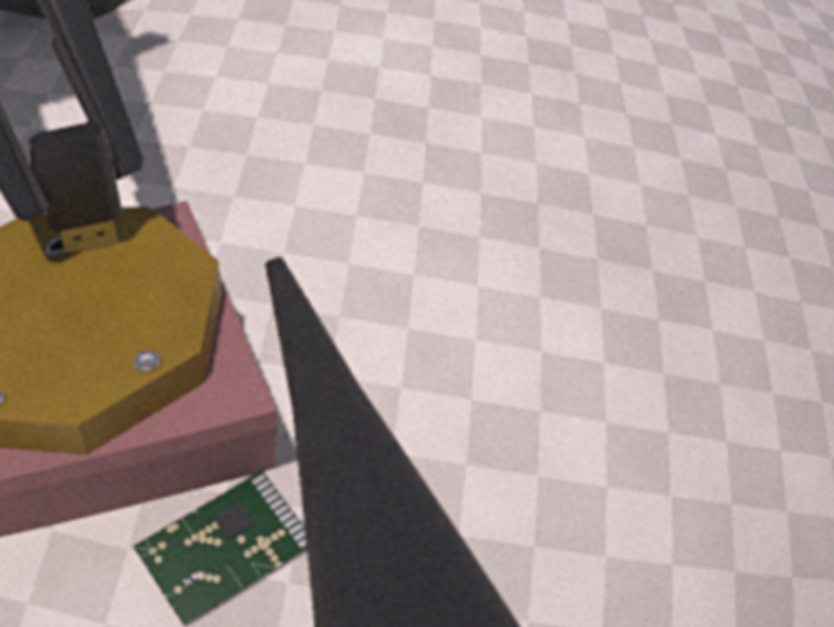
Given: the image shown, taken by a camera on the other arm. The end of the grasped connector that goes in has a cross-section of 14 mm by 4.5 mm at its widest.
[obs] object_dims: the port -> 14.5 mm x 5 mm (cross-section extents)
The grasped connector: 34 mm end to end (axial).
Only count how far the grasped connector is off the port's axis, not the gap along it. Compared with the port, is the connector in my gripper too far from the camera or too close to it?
It's too close to the camera.
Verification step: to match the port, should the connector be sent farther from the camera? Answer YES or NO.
YES
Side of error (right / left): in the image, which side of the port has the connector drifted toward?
Right
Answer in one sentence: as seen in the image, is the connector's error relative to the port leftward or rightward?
Its error is rightward.
